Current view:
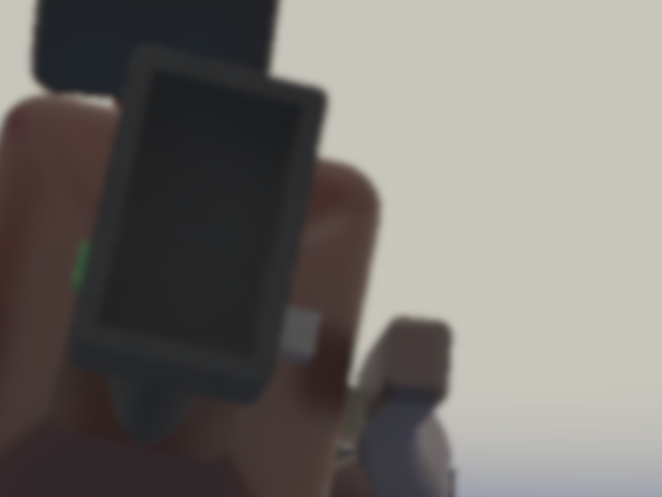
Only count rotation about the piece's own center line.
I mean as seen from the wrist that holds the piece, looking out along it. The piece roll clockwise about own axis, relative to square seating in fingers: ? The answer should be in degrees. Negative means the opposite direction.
-7
